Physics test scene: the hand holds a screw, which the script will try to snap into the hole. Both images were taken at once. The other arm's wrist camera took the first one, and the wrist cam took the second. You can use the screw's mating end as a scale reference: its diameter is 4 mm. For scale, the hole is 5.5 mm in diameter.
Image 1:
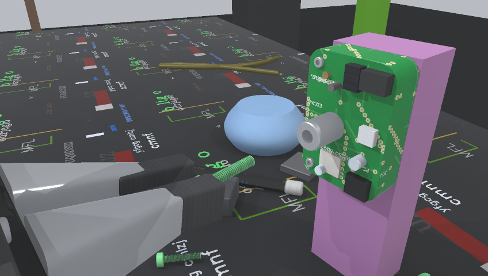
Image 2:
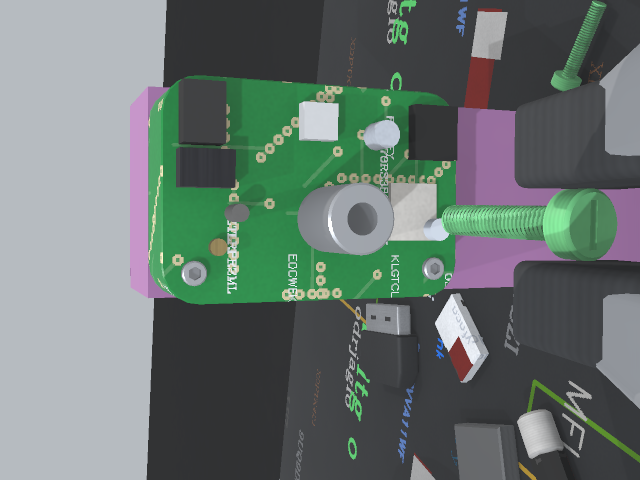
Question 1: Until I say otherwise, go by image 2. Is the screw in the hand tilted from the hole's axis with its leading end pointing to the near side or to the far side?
near side

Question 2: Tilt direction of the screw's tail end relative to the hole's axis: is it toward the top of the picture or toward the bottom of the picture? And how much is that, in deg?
down, 1°

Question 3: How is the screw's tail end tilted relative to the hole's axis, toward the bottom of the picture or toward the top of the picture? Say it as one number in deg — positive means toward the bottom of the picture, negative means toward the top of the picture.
+1

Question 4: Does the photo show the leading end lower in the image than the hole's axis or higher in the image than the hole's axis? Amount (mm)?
lower, 0.3 mm

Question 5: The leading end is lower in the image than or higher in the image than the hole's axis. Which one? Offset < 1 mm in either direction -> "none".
none
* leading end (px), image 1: (251, 160)
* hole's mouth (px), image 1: (307, 136)
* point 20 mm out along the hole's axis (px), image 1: (270, 152)
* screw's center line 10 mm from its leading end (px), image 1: (228, 172)
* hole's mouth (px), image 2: (362, 218)
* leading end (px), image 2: (452, 219)
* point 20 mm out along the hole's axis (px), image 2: (420, 218)
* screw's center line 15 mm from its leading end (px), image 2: (533, 222)
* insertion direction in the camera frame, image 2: [-0.36, -0.02, 0.93]
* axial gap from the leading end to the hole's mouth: 28.8 mm
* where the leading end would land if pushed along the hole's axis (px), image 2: (362, 220)
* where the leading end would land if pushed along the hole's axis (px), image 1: (306, 136)

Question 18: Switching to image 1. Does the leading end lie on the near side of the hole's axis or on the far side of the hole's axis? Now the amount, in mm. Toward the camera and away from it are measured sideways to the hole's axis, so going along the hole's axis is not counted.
far side, 0.2 mm
